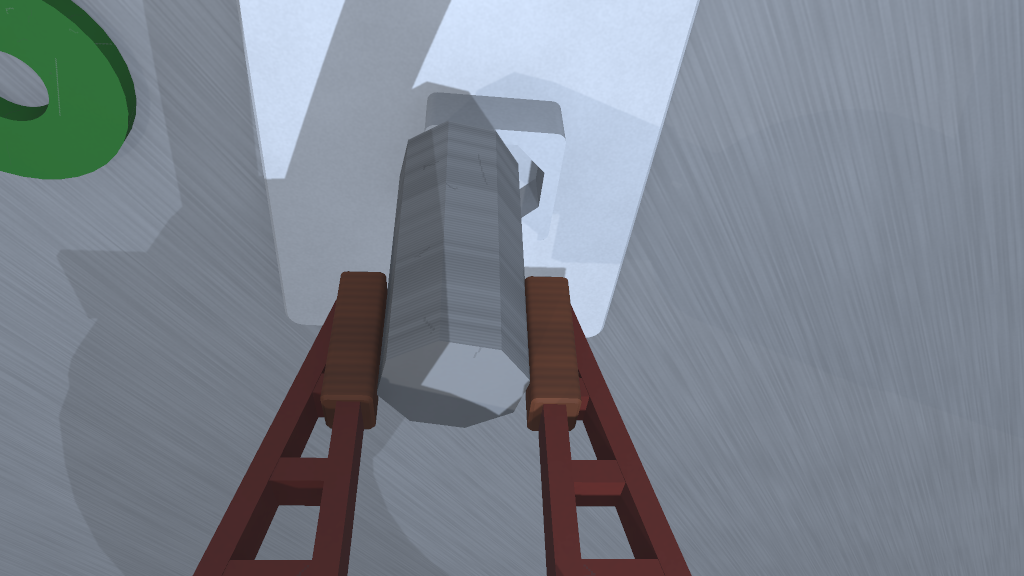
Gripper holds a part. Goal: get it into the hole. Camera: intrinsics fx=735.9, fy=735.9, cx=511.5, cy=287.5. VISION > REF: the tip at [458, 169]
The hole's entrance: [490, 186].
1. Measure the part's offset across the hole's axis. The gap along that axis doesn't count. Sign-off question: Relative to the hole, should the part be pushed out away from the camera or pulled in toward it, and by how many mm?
Out away from the camera, 13 mm
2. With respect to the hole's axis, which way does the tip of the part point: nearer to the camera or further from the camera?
Nearer
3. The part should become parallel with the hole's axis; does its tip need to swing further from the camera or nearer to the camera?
Further
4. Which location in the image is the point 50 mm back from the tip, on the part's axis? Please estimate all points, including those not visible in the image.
[453, 384]
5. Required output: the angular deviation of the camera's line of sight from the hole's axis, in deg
37°
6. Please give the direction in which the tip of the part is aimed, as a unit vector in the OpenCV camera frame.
[-0.03, -0.75, 0.66]
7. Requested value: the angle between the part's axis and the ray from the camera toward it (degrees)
39°
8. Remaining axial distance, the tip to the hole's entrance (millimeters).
12 mm
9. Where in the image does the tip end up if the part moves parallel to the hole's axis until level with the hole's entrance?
[459, 134]
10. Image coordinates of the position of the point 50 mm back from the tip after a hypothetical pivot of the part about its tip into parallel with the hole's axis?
[453, 372]
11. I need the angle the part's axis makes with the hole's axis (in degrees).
3°
